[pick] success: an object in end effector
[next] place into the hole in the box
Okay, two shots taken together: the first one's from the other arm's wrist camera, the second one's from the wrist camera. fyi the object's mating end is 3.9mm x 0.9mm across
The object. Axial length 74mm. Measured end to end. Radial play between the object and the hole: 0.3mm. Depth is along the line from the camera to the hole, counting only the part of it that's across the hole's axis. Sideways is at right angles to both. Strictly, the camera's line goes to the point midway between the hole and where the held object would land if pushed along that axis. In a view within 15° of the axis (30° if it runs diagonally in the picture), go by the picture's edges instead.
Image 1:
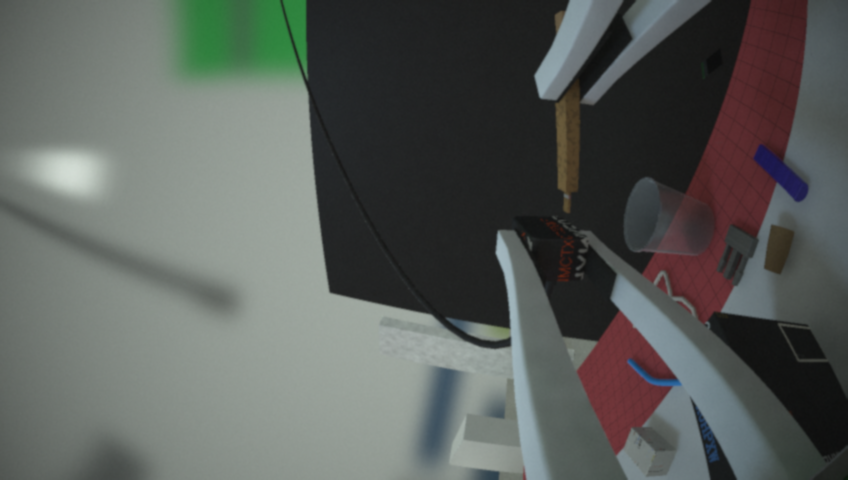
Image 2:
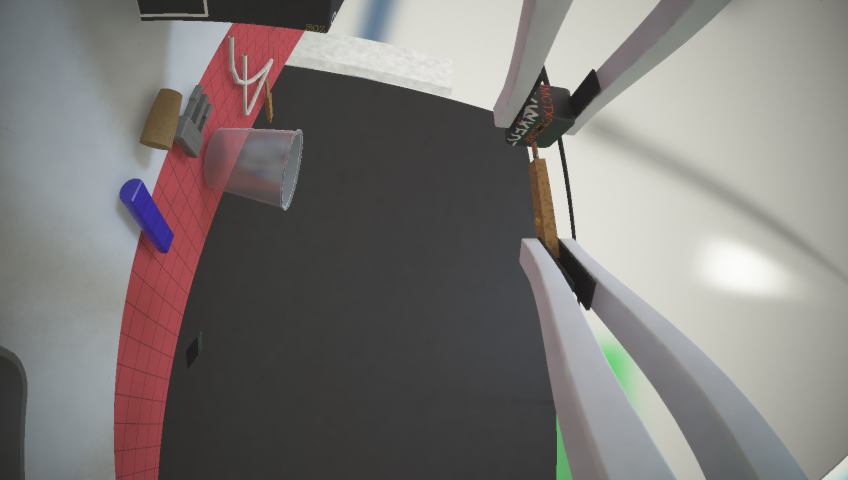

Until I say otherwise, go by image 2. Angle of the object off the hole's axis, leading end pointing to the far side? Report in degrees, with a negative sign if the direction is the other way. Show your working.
If it were straight, the object would be seen about 67° from end-on
It's seen about 69° from end-on
Its back end leans 69 - 67 = 2° to the far side, so its leading end points to the near side
=> -2
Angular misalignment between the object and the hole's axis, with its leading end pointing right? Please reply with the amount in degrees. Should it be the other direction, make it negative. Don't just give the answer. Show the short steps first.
Leading end at (533,143)
30 mm back along its center line: (543,212)
If it were straight, that would be at (539,212)
The difference has a component of 4.3 px right
At about 2.44 px/mm, that's 4.3 / 2.44 = 1.8 mm
Its back end leans asin(1.8 / 30) = 3° that way, so its leading end points left
=> -3
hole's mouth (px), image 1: (557,230)
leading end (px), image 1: (566,211)
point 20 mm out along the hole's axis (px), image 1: (562,177)
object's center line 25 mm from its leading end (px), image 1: (568,145)
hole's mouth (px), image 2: (539,128)
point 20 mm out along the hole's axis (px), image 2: (544,172)
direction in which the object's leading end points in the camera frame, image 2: [-0.07, -0.99, 0.14]
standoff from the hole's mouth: 7.0 mm
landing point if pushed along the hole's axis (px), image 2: (532,128)
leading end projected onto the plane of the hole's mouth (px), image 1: (564,229)
